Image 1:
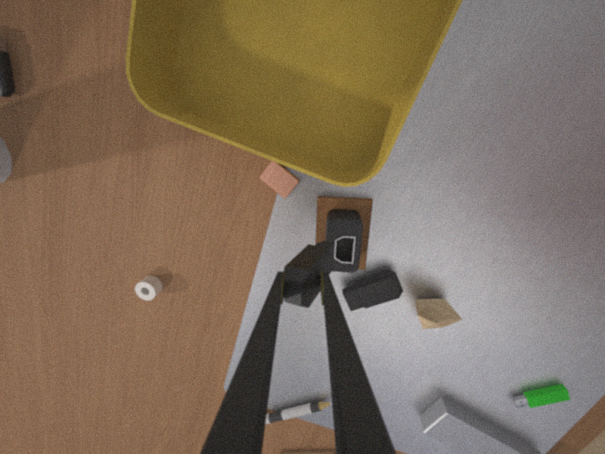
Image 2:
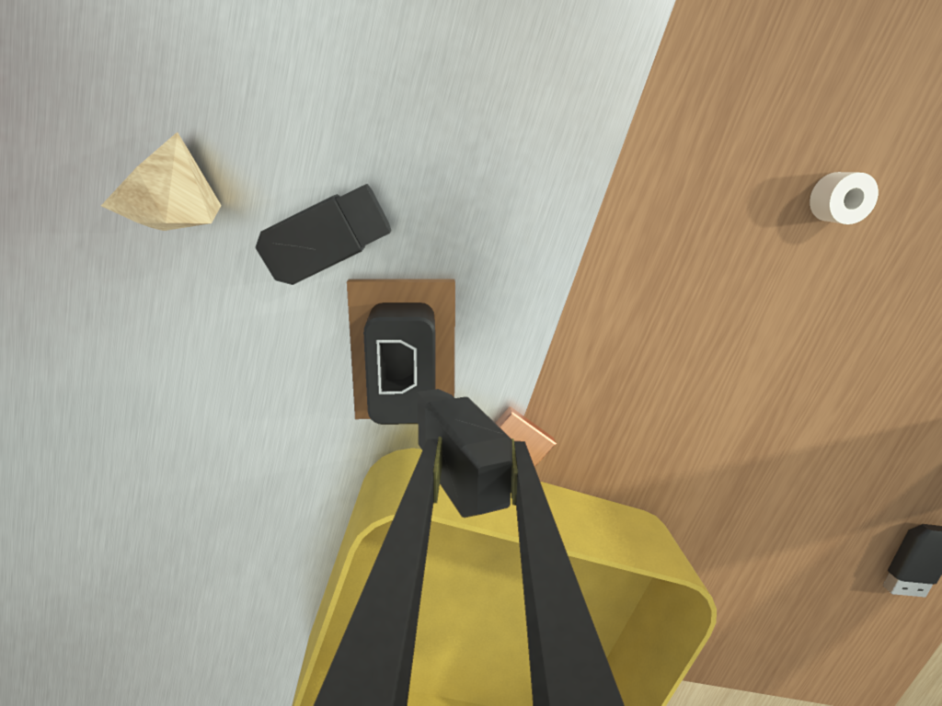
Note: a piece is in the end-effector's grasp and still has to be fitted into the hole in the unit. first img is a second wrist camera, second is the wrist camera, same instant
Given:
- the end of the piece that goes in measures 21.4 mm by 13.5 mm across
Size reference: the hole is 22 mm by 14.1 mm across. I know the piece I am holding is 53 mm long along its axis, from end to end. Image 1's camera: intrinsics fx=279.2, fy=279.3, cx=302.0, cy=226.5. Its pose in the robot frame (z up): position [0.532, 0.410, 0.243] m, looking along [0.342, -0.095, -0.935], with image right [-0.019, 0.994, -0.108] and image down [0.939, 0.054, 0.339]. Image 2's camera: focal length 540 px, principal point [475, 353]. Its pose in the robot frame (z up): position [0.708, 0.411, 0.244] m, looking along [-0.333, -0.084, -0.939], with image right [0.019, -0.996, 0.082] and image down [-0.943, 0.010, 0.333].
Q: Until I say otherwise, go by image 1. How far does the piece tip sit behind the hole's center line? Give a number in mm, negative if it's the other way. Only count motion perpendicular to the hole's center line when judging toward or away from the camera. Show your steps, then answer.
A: Image 1: tip at [325, 254], hole at [344, 249]
Image 2: tip at [434, 415], hole at [397, 367]
Let g be the gap along the axis, d the offset away from image 1's camera, and s the offset to the right in image 1
s ≈ -14.6 mm
In image 1 it looks 2.1 mm out along the axis: 0.41 g + 0.91 d + 0.07 s = 2.1
In image 2 it looks 15.9 mm out along the axis: 0.36 g - 0.91 d + 0.21 s = 15.9
Solving: g = 28.7 mm, d = -9.5 mm
=> -9.5
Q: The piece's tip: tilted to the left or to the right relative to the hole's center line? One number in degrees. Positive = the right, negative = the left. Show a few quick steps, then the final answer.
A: Tip at [325, 254]
50 mm back along its center line: [294, 289]
If it were straight, that would be at [322, 293]
The difference has a component of 28.3 px to the left
At about 1.79 px/mm, that's 28.3 / 1.79 = 15.8 mm
Its back end leans asin(15.8 / 50) = 18° that way, so its tip points to the right
=> 18
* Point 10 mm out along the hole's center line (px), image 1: [344, 255]
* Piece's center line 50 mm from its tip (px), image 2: [490, 483]
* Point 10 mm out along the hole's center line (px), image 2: [395, 376]
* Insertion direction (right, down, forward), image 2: [-0.08, -0.33, 0.94]
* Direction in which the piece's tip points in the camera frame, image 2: [-0.39, -0.30, 0.87]
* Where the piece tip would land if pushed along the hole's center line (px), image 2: [434, 385]
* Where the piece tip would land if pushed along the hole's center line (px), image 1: [326, 239]
